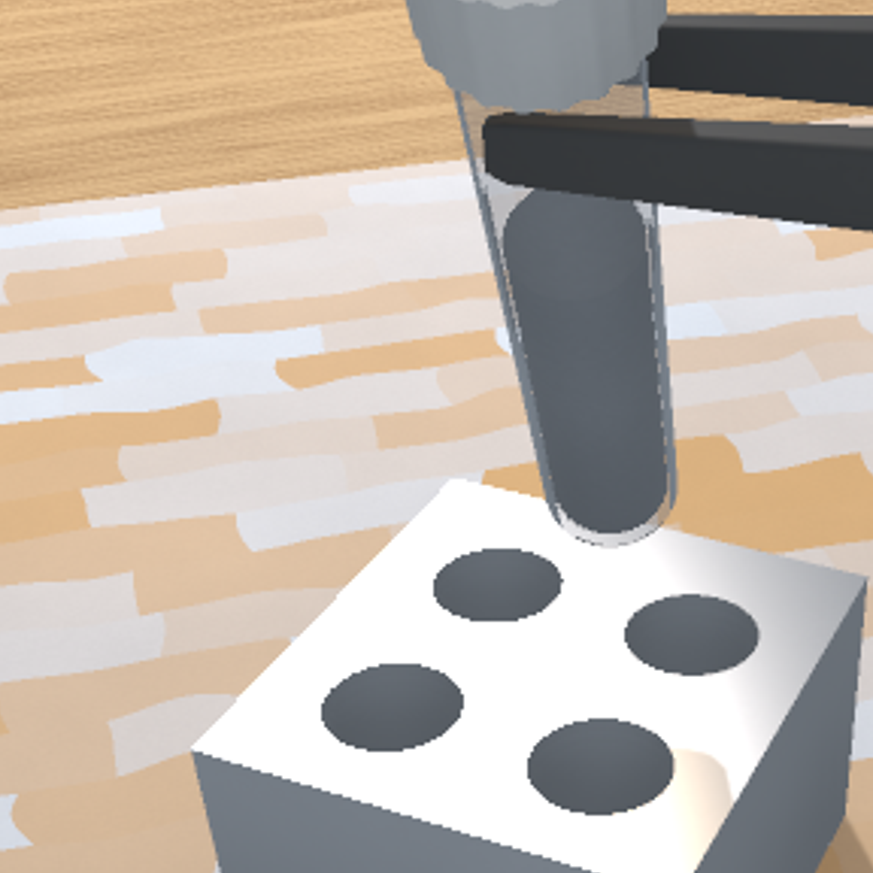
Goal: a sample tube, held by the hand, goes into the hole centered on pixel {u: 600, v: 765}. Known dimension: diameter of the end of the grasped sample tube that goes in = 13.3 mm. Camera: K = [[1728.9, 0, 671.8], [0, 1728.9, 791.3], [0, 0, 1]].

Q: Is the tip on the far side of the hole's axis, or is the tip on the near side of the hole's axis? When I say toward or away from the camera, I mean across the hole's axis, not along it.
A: Far side

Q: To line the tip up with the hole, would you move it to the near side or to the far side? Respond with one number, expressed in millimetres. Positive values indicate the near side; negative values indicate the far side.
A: +19.4

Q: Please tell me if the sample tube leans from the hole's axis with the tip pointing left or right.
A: Right

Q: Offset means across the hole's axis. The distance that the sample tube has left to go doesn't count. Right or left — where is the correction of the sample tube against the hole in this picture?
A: Left

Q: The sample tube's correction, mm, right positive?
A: -1.9 mm

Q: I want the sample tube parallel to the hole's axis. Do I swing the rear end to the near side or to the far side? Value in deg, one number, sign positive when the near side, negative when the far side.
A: -29

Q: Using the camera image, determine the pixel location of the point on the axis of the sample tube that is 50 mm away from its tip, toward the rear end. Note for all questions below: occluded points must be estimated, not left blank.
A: (562, 159)

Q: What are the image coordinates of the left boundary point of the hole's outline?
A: (526, 767)

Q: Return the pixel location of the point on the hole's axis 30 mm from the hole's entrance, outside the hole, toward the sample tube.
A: (592, 507)

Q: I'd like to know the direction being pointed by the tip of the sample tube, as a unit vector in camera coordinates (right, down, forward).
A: [0.04, 0.32, 0.95]

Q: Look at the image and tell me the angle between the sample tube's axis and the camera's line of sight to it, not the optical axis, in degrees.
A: 29°

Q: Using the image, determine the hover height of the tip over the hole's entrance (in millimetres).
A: 19.4 mm

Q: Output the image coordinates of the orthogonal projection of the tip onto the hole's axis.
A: (595, 606)

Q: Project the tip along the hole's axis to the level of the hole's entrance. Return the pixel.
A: (615, 646)
